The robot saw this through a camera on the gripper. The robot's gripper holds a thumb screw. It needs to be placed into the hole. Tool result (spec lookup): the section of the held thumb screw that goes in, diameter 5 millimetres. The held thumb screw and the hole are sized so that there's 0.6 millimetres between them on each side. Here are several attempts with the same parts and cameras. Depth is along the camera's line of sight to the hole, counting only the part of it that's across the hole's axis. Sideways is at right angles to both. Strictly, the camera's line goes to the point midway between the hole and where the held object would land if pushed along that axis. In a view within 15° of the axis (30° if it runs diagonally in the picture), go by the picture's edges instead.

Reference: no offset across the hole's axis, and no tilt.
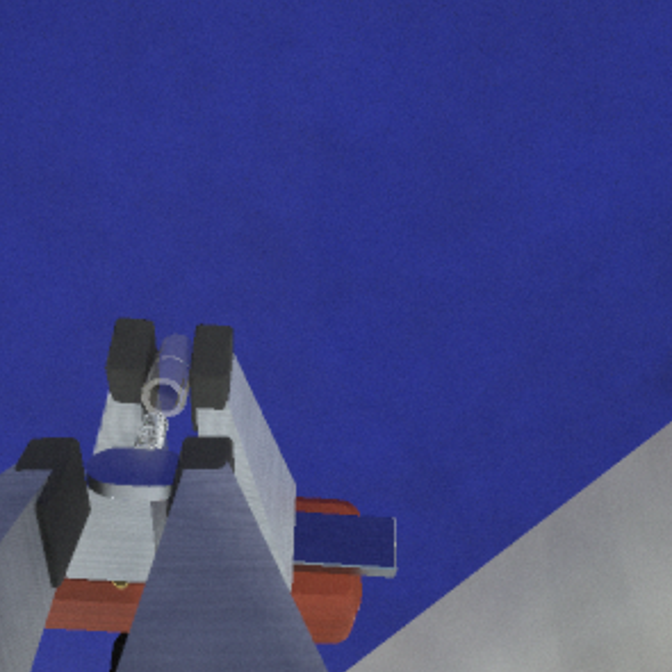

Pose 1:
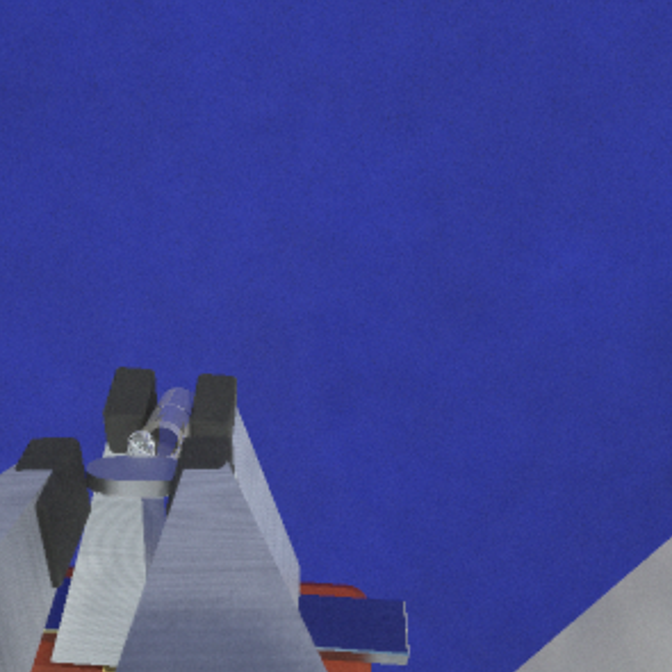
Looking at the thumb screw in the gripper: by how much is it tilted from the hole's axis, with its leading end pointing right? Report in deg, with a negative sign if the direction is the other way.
-8
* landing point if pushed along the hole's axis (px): (141, 441)

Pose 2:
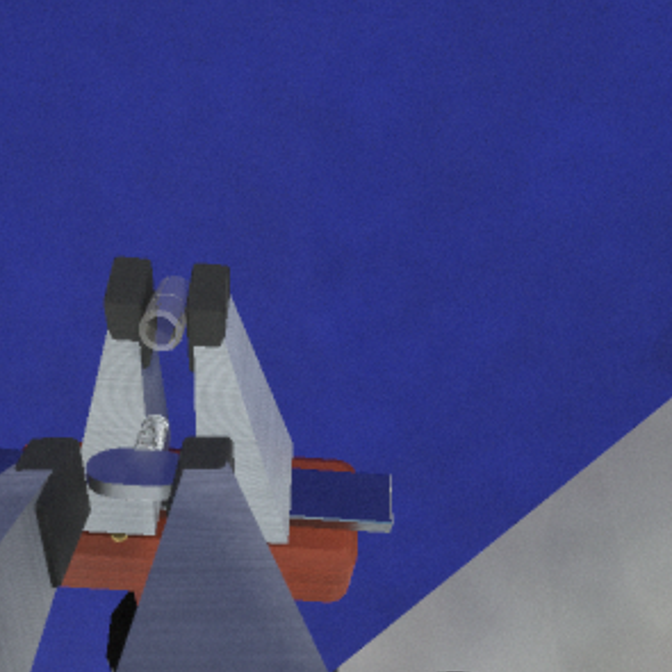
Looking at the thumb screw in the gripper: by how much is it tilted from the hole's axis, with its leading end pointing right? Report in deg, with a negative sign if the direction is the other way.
0
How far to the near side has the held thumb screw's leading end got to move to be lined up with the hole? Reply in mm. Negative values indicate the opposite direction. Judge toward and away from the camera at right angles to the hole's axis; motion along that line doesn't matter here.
10
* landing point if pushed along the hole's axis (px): (169, 382)

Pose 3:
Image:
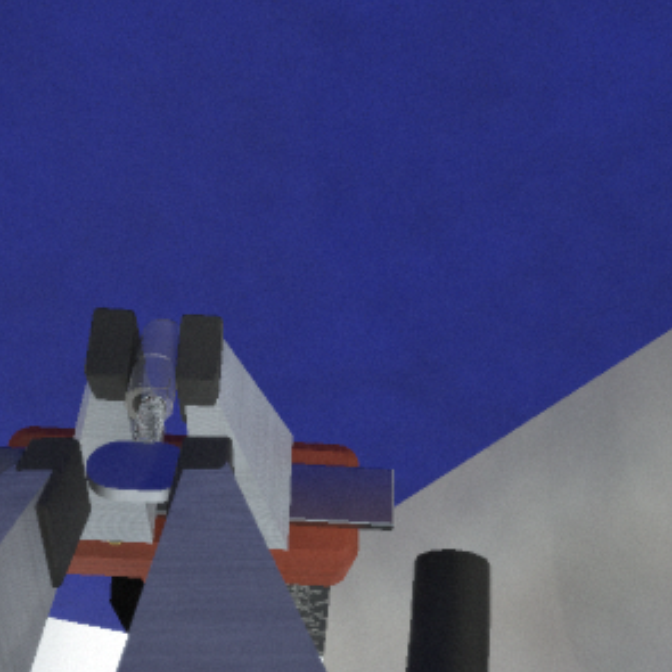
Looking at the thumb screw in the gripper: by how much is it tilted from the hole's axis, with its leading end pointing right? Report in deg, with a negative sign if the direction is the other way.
0
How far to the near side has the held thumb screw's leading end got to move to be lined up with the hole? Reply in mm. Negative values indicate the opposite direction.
-1
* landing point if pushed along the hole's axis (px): (154, 404)

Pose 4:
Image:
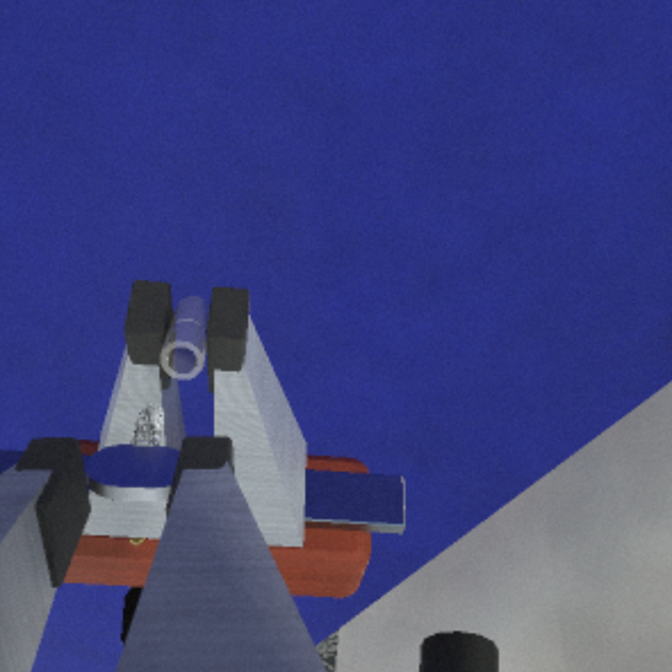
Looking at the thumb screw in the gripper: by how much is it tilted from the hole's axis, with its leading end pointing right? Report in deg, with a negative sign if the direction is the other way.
-2
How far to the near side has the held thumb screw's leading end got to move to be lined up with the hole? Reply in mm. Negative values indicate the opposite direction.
4
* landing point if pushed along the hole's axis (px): (163, 372)

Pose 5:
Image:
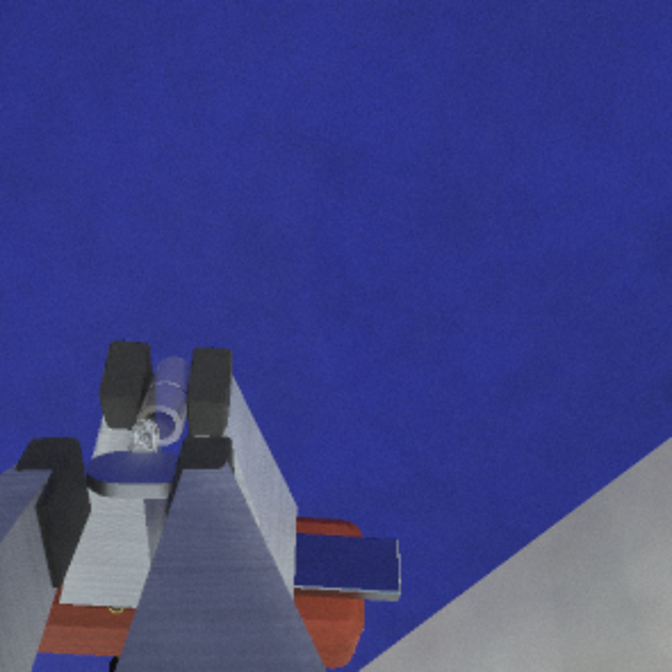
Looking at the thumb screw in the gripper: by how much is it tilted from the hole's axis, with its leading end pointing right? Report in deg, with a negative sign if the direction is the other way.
-4
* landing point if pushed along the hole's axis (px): (147, 425)

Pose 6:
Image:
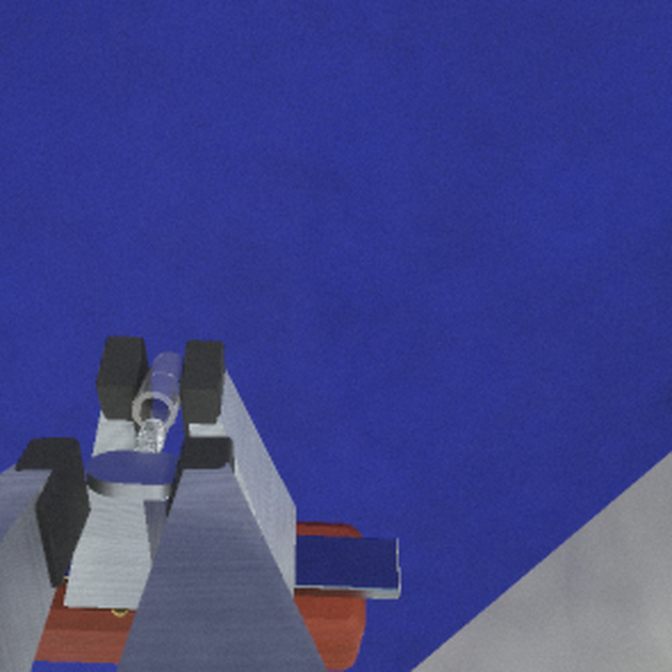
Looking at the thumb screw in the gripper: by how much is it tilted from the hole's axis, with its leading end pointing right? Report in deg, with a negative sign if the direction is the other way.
-1
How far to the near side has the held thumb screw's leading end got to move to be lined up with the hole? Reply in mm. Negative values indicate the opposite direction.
-1
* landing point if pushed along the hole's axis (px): (161, 411)

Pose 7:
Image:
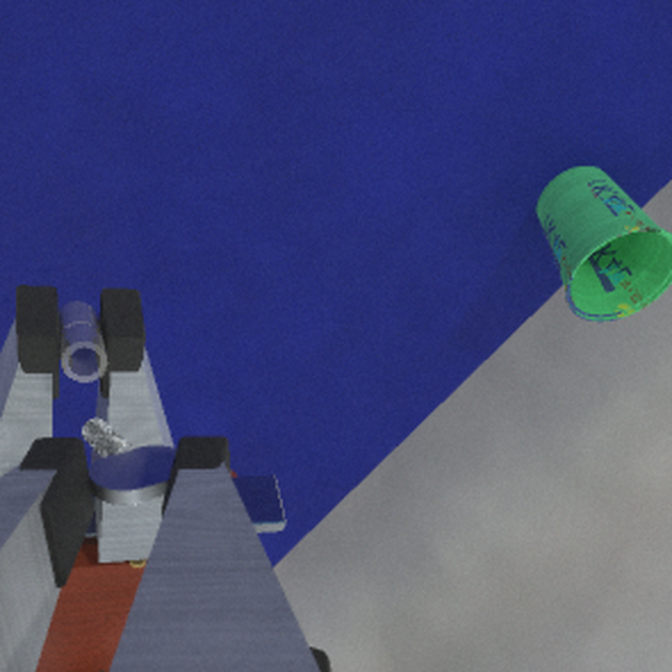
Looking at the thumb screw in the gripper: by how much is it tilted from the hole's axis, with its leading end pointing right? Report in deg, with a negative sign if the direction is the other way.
-21
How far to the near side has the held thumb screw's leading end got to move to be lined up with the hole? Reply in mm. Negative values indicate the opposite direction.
6
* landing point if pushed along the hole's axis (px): (87, 389)
